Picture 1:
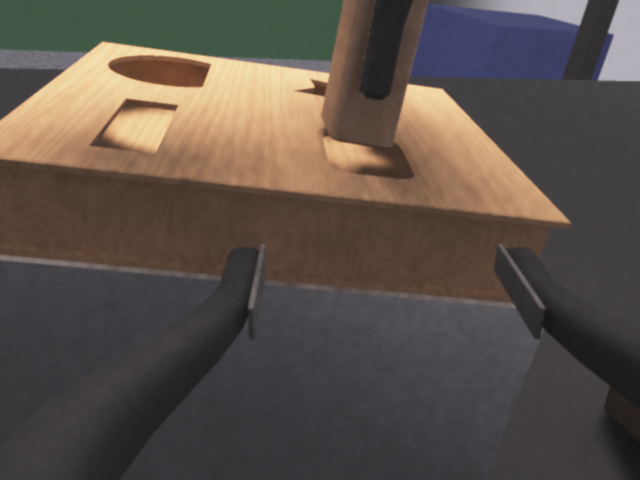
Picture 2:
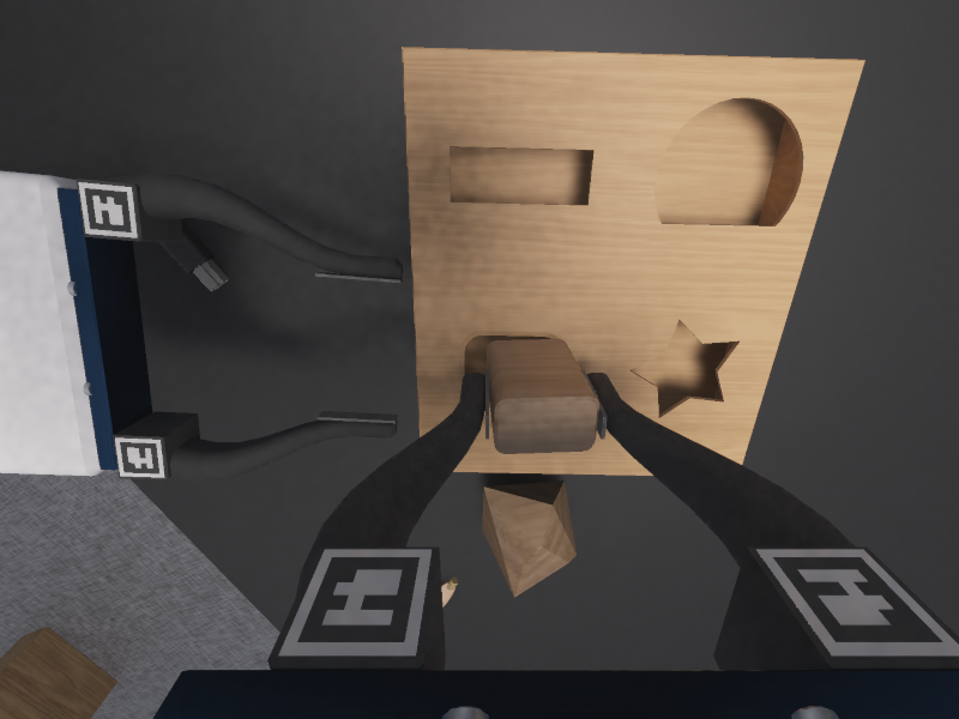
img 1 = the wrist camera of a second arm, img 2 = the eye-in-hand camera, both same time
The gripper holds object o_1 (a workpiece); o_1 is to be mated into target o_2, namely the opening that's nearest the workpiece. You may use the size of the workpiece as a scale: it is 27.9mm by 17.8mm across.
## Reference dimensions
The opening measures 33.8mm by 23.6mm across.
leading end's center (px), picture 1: (354, 132)
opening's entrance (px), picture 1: (367, 151)
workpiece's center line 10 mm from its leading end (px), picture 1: (362, 98)
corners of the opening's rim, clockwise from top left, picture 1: (321, 127), (396, 137), (419, 178), (331, 168)
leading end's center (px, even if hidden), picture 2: (526, 362)
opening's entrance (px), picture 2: (511, 367)
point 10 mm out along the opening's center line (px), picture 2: (512, 379)
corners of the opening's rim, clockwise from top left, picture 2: (464, 335), (561, 337), (555, 398), (464, 396)
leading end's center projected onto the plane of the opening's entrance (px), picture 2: (525, 358)
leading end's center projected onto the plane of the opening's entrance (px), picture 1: (352, 143)

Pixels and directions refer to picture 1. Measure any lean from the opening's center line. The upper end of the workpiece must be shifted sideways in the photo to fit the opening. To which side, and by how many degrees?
Left, 2°

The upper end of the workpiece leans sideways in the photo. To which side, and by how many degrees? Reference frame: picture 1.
Right, 2°

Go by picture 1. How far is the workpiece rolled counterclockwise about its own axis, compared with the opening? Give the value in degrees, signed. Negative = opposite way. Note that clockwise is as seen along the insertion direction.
1

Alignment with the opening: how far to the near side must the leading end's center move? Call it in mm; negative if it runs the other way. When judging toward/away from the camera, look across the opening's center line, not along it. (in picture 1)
4.1

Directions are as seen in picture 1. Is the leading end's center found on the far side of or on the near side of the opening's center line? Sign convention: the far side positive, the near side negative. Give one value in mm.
4.1

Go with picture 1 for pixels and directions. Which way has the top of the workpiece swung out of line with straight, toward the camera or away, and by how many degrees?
Away from the camera, 4°

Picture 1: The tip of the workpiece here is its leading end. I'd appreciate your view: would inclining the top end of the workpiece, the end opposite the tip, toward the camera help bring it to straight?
Yes

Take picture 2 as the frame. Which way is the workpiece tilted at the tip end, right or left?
Left

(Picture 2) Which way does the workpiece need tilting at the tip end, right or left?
Right
